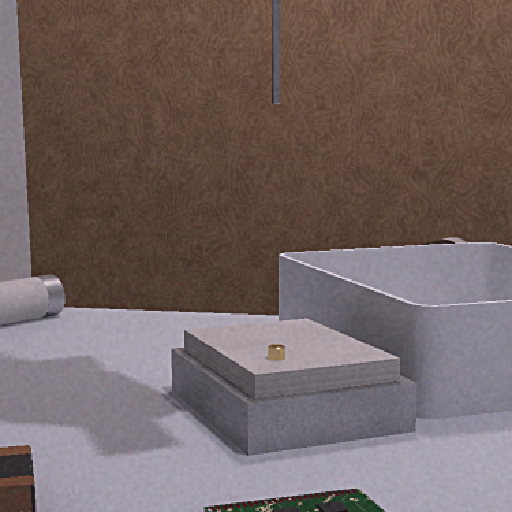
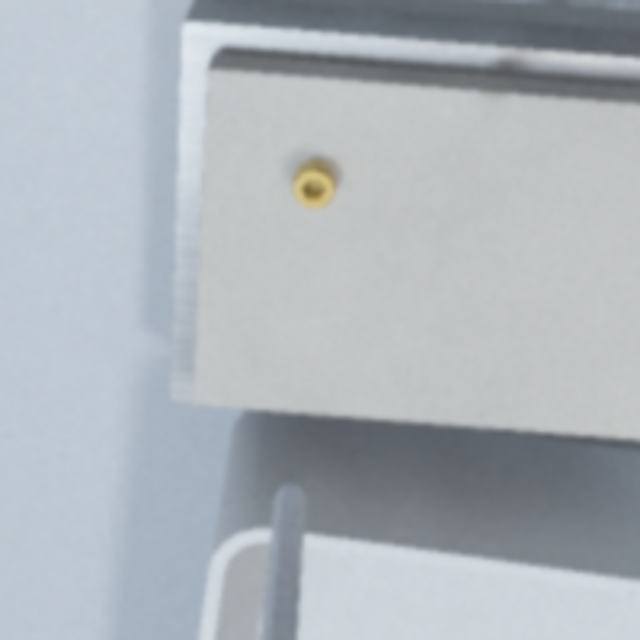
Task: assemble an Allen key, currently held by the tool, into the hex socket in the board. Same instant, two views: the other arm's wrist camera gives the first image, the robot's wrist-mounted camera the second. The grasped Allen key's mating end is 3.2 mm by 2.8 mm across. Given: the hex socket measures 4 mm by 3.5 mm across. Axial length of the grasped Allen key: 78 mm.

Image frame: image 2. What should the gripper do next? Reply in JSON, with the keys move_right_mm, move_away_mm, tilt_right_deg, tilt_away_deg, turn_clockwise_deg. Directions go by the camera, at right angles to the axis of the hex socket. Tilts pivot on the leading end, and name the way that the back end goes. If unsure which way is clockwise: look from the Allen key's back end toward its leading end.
{"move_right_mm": -0.2, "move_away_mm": 0.1, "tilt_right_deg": 0, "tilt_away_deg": 0, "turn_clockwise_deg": 0}
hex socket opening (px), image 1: (276, 345)
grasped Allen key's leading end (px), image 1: (276, 104)
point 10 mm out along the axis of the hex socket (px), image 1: (276, 320)
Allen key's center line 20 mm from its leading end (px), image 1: (276, 46)
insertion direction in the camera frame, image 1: [0.02, 0.98, 0.20]
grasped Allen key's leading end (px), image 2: (290, 495)
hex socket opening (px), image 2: (313, 189)
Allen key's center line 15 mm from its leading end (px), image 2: (283, 583)
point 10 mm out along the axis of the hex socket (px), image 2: (311, 212)
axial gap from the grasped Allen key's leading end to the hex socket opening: 89.6 mm
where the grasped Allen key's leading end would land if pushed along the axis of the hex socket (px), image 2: (314, 189)
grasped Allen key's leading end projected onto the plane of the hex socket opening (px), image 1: (276, 345)
